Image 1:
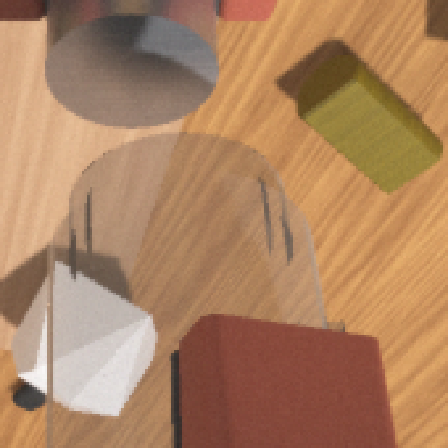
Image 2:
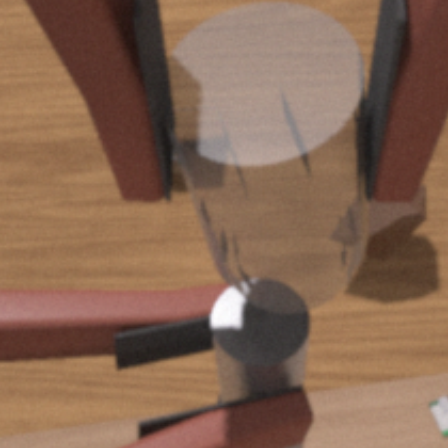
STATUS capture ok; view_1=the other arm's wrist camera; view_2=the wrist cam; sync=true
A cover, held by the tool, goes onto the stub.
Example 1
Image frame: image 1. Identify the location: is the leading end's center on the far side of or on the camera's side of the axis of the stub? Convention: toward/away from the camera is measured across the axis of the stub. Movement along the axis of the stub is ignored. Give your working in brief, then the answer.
Image 1: leading end at (176, 206), stub at (131, 75)
Image 2: leading end at (291, 256), stub at (261, 321)
Let g be the gap along the axis, d the offset away from image 1's camera, and s the offset to the right in image 1
s ≈ 5.4 mm
In image 1 it looks 16.3 mm out along the axis: 0.76 g + 0.65 d - 0.02 s = 16.3
In image 2 it looks 6.5 mm across the axis (right is positive): 0.95 d - 0.31 s = 6.5
Solving: g = 14.2 mm, d = 8.6 mm
Final answer: Far side

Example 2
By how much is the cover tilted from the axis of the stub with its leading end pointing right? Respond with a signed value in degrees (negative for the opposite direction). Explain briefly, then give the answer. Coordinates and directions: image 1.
Leading end at (176, 206)
10 mm back along its center line: (181, 269)
If it were straight, that would be at (178, 275)
The difference has a component of 3.2 px right
At about 8.25 px/mm, that's 3.2 / 8.25 = 0.4 mm
Its back end leans asin(0.4 / 10) = 2° that way, so its leading end points left
Final answer: -2

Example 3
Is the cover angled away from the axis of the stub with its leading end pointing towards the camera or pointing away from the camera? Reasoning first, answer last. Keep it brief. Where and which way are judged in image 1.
If it were straight, the cover would be seen about 57° from end-on
It's seen about 50° from end-on
Its back end leans 57 - 50 = 7° towards the camera, so its leading end points away from the camera
Final answer: Away

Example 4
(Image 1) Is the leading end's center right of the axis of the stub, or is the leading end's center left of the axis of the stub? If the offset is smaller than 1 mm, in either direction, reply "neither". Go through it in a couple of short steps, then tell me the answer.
Leading end at (176, 206), stub at (131, 75)
Gap along the axis ≈ 14.3 mm
Pushed straight on, it lands at (174, 117)
Its miss has a component of 41.8 px right
Scale that way ≈ 7.7 px/mm
Offset = 41.8 / 7.7 = 5.4 mm
Final answer: Right
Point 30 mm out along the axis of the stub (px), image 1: (131, 282)
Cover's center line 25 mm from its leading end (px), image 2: (278, 183)
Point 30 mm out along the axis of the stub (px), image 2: (260, 247)
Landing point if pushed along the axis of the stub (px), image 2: (289, 290)

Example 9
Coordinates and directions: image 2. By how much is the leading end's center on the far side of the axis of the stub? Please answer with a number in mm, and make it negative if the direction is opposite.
8.0

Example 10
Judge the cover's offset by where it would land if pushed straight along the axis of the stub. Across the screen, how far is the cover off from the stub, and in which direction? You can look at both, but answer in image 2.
6.2 mm to the right
